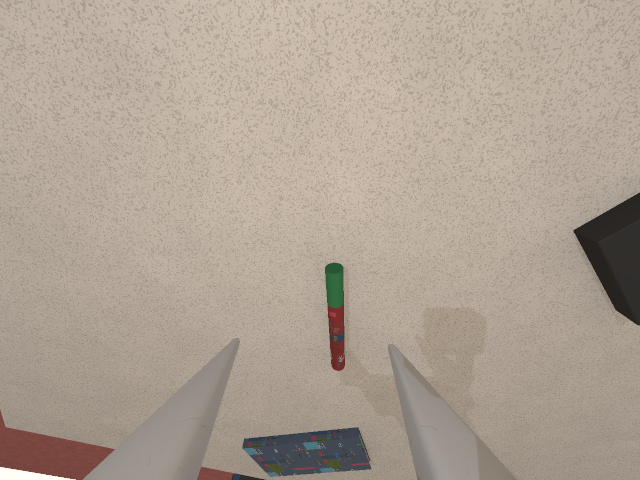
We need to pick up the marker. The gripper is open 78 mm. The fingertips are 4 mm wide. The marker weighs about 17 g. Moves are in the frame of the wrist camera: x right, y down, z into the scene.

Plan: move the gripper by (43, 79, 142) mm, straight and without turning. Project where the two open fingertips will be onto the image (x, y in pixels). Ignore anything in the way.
(320, 355) and (388, 358)

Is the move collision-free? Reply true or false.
true
